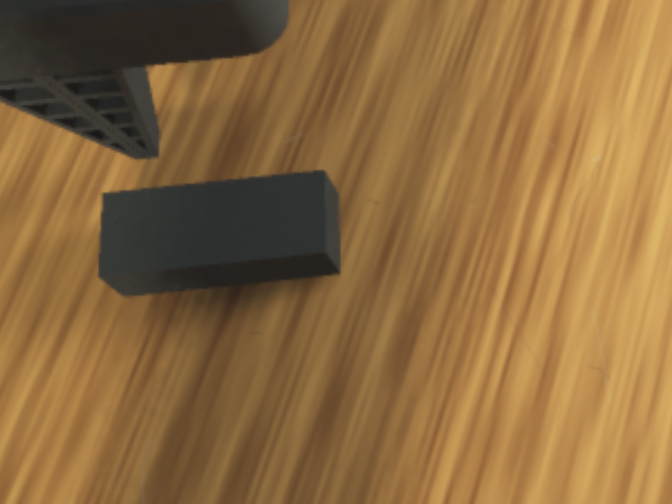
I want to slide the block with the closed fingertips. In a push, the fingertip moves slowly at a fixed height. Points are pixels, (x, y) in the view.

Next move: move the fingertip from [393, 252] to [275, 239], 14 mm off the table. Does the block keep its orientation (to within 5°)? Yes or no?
Yes
